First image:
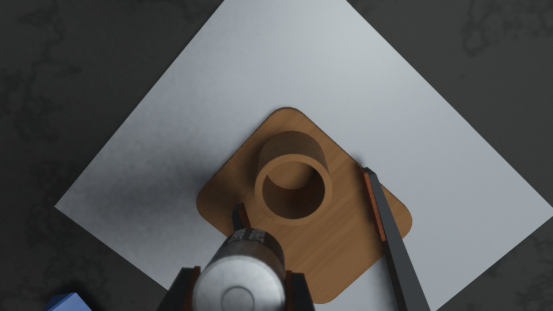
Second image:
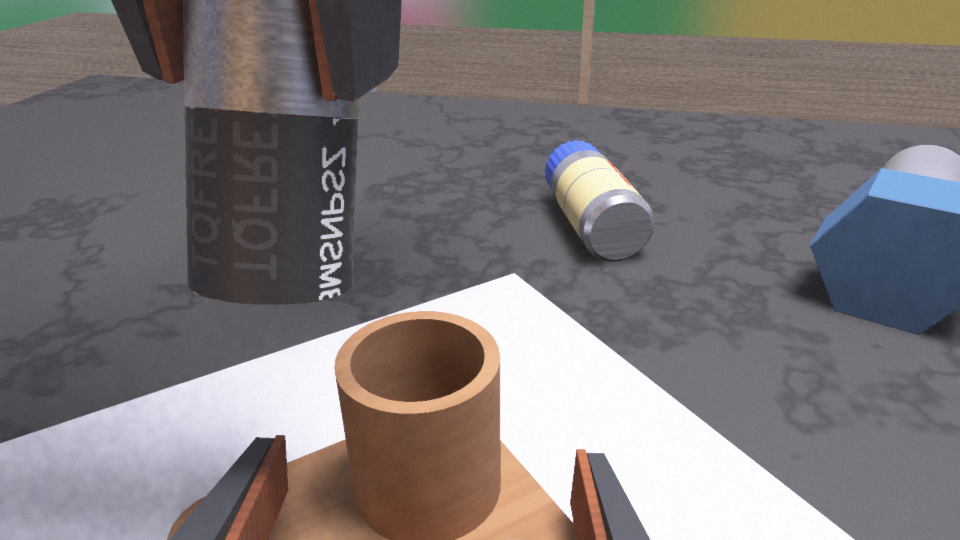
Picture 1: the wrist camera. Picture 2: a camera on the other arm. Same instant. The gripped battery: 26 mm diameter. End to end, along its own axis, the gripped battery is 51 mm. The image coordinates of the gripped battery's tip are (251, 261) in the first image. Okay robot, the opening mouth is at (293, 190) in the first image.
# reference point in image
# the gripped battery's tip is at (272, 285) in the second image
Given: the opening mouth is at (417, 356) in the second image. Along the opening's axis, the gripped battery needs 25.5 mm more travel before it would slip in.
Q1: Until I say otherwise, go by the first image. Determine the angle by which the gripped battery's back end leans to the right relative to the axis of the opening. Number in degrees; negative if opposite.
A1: -1

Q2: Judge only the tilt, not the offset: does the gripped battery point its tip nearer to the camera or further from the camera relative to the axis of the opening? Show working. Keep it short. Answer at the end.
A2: If it were straight, the gripped battery would be seen about 32° from end-on
It's seen about 13° from end-on
Its back end leans 32 - 13 = 19° nearer to the camera, so its tip points further from the camera
=> further

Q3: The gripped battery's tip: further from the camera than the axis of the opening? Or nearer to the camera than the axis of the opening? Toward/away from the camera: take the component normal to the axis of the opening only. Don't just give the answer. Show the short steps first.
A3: The first image: tip at (251, 261), opening at (293, 190)
The second image: tip at (272, 285), opening at (417, 356)
Let g be the gap along the axis, d the offset away from the first image's camera, and s the offset to the right in the first image
s ≈ -16.1 mm
In the first image it looks 26.2 mm out along the axis: 0.39 g + 0.92 d + 0.1 s = 26.2
In the second image it looks 14.0 mm out along the axis: 0.79 g - 0.55 d - 0.27 s = 14.0
Solving: g = 25.7 mm, d = 19.3 mm
=> further
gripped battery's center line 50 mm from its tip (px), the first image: (238, 302)
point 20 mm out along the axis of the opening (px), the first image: (294, 211)
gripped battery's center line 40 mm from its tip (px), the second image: (274, 32)
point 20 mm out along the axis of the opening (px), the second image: (410, 271)
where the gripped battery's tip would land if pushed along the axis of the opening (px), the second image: (296, 402)
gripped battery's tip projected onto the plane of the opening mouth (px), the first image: (254, 230)

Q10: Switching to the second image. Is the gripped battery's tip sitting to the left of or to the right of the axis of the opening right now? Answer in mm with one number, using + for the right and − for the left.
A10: -23.9

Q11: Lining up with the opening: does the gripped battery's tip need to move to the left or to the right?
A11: right
